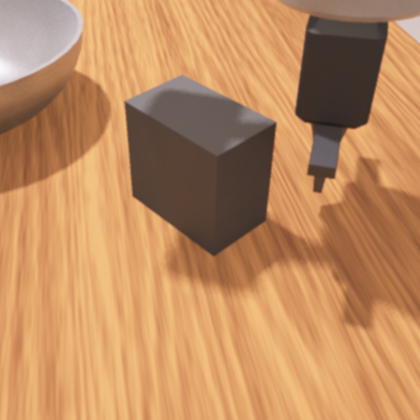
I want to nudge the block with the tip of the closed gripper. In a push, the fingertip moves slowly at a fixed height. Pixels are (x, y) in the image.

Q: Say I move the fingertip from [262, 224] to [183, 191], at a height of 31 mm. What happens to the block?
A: It slides, and turns clockwise by about 20° (seen from above).
